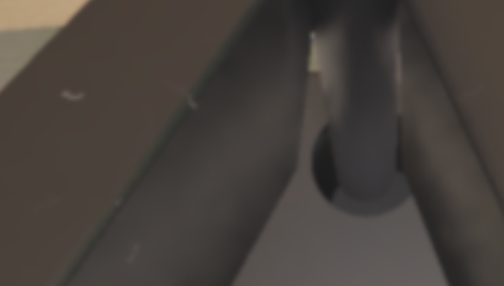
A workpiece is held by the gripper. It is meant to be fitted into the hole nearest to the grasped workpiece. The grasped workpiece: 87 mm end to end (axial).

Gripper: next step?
It's lined up and straight, so push it straight in.
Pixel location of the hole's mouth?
x=367, y=159
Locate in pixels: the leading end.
x=366, y=172
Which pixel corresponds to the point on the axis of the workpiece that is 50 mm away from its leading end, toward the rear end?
x=356, y=14
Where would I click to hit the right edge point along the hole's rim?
x=424, y=160
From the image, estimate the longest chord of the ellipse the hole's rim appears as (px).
114 px
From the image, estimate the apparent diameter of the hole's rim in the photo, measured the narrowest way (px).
110 px
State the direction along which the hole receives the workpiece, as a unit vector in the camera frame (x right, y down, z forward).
[-0.03, 0.42, 0.91]
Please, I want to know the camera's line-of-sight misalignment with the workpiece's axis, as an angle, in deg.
12°
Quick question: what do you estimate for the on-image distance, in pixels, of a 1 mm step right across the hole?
9.4
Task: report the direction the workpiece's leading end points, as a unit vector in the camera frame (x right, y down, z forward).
[-0.06, 0.41, 0.91]
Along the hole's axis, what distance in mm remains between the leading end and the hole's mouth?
Unclear from nearly end-on: about 0 to 10 mm. A side view would settle it.
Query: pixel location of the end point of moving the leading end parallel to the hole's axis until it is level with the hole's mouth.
x=366, y=172
